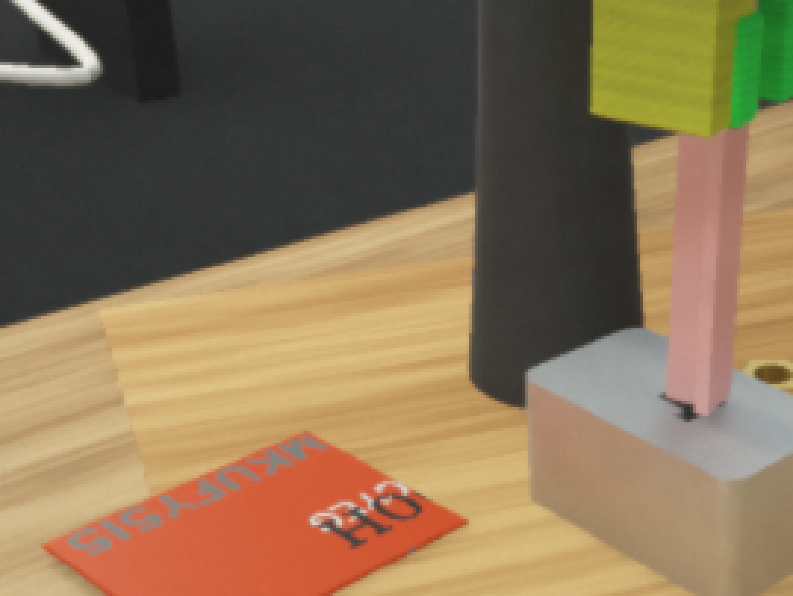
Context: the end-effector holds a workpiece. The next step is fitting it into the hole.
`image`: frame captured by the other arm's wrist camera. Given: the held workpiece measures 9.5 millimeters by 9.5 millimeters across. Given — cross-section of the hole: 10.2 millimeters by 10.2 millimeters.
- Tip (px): [695, 401]
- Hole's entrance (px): [686, 402]
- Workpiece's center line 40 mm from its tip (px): [707, 188]
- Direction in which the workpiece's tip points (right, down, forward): [-0.06, 0.90, 0.43]
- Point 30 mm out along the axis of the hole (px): [690, 246]

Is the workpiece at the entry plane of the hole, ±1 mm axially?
Yes
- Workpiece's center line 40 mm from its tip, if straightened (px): [700, 190]
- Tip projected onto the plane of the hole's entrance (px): [695, 403]

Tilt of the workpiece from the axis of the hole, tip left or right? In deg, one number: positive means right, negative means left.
-2

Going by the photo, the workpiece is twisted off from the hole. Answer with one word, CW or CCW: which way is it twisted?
CCW

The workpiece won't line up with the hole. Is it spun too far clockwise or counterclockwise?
It's spun 17° too far counterclockwise.
